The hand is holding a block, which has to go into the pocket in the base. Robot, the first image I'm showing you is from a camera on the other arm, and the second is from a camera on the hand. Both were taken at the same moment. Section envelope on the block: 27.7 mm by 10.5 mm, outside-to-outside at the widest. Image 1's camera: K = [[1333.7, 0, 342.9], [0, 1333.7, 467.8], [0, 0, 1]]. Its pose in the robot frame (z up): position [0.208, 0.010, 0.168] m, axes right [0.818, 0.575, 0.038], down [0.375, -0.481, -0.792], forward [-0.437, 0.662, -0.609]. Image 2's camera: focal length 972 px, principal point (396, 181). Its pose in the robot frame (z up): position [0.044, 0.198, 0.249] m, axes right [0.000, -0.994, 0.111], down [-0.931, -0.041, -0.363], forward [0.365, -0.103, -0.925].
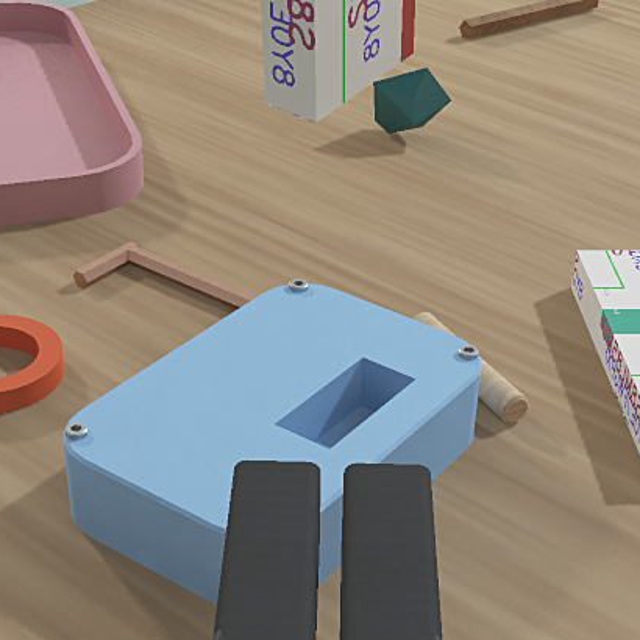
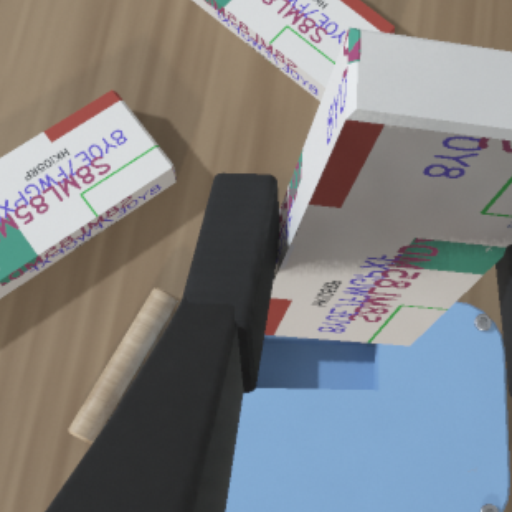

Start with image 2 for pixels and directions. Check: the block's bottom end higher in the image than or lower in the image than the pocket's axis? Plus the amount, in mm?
lower, 3.7 mm

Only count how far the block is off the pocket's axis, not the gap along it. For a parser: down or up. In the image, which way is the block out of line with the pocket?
down

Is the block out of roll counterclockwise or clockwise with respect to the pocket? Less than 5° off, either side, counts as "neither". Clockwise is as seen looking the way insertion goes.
neither

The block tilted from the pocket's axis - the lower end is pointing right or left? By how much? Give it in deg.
left, 8°

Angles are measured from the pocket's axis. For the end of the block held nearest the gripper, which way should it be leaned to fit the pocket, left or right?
left

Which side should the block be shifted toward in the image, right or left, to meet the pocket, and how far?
Left, 0.9 mm

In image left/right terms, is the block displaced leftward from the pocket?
No

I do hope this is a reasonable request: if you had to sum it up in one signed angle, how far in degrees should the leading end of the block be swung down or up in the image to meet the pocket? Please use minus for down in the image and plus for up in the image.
+3°
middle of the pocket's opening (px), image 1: (347, 401)
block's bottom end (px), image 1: (341, 81)
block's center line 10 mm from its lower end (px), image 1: (341, 26)
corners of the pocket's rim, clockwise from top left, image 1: (274, 424), (363, 357), (416, 379), (329, 449)
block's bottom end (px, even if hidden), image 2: (332, 311)
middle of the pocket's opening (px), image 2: (315, 361)
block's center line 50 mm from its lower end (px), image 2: (405, 201)
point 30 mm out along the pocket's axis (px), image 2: (320, 333)
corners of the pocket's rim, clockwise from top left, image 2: (252, 332), (379, 335), (378, 390), (249, 387)
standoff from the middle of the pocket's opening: 64.5 mm
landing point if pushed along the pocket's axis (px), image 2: (318, 377)
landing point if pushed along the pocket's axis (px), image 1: (329, 396)
